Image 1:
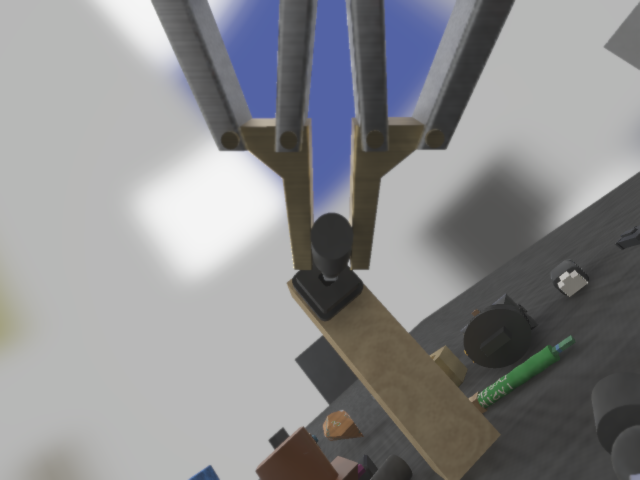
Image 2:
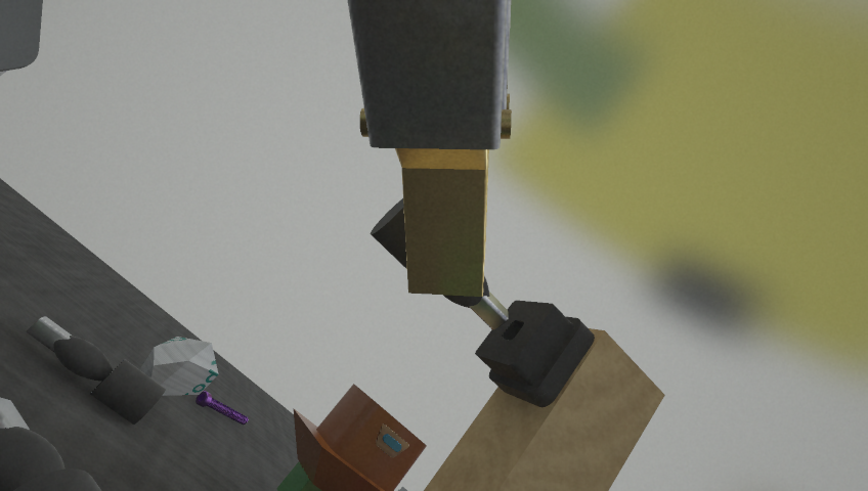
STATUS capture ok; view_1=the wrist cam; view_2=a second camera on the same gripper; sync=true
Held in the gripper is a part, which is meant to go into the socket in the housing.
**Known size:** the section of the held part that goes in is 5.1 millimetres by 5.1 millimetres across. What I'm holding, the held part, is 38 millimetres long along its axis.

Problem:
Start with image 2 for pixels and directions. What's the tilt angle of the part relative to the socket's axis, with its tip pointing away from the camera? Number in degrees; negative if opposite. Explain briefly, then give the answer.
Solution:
Tip at (500, 320)
30 mm back along its center line: (415, 235)
If it were straight, that would be at (415, 235)
The difference has a component of 0.0 px closer to the camera
At about 0.91 px/mm, that's 0.0 / 0.91 = 0.0 mm
Its back end leans asin(0.0 / 30) = 0° that way
Answer: 0
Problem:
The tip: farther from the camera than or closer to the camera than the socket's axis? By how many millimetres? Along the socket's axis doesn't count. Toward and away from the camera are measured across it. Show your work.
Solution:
Image 2: tip at (500, 320), socket at (512, 330)
Image 1: tip at (330, 273), socket at (327, 277)
Let g be the gap along the axis, d the offset away from image 2's camera, and s the offset downward in image 2
s ≈ 0.4 mm
In image 2 it looks 3.7 mm out along the axis: 0.89 g + 0.46 d = 3.7
In image 1 it looks 1.1 mm across the axis (right is positive): -0.92 d + 0.39 s = 1.1
Solving: g = 4.7 mm, d = -1.0 mm
Answer: Closer, 1.0 mm
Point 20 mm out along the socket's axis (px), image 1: (327, 260)
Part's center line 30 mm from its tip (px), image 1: (331, 245)
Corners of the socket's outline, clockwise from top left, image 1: (317, 276), (328, 267), (338, 278), (326, 287)
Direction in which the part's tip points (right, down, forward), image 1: [0.02, 0.37, 0.93]
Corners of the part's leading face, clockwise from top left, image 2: (492, 319), (508, 308), (508, 320), (492, 331)
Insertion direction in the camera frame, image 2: [0.69, 0.68, 0.25]
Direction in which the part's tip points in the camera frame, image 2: [0.69, 0.68, 0.25]
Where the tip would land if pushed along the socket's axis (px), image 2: (512, 332)
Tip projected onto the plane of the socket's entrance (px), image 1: (330, 277)
